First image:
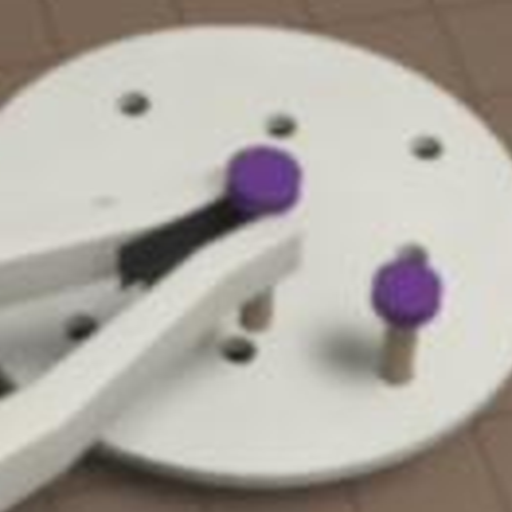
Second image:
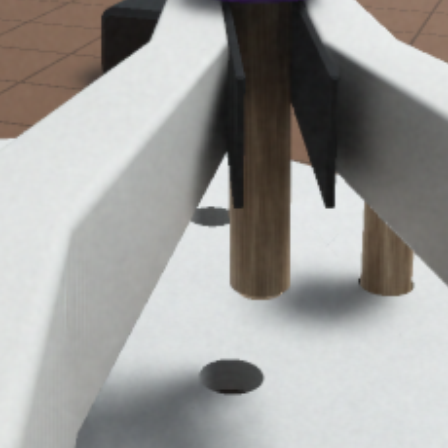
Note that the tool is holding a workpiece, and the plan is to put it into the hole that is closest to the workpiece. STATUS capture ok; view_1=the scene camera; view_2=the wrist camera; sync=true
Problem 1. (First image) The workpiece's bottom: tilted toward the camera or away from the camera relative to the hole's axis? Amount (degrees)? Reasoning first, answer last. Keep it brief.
If it were straight, the workpiece would be seen about 41° from end-on
It's seen about 43° from end-on
Its top leans 43 - 41 = 2° away from the camera, so its bottom points toward the camera
Final answer: toward, 2 degrees

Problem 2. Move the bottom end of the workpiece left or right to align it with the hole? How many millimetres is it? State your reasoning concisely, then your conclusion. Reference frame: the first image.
Bottom at (254, 323), hole at (238, 350)
Gap along the axis ≈ 13.1 mm
Pushed straight in, it lands at (252, 358)
Its miss has a component of 14.4 px right
Scale that way ≈ 3.93 px/mm
Offset = 14.4 / 3.93 = 3.7 mm
Final answer: left, 3.7 mm

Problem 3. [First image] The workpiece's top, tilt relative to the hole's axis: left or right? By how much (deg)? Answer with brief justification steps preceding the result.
Bottom at (254, 323)
50 mm back along its center line: (264, 172)
If it were straight, that would be at (262, 177)
The difference has a component of 2.2 px right
At about 4.35 px/mm, that's 2.2 / 4.35 = 0.5 mm
Its top leans asin(0.5 / 50) = 1° that way, so its bottom points left
Final answer: right, 1 degree
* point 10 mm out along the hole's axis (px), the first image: (239, 323)
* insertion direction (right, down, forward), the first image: [-0.10, 0.49, 0.86]
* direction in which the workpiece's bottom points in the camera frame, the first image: [-0.11, 0.52, 0.85]
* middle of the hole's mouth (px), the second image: (231, 376)
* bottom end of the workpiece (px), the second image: (259, 290)
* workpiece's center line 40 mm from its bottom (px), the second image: (260, 20)
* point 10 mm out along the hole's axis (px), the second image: (232, 314)
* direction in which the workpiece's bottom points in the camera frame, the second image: [0.02, 0.98, 0.22]
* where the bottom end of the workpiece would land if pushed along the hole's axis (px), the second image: (258, 370)

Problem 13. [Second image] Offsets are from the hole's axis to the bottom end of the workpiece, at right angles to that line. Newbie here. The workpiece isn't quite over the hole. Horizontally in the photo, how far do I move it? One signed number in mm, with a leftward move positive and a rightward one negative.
+3.9 mm
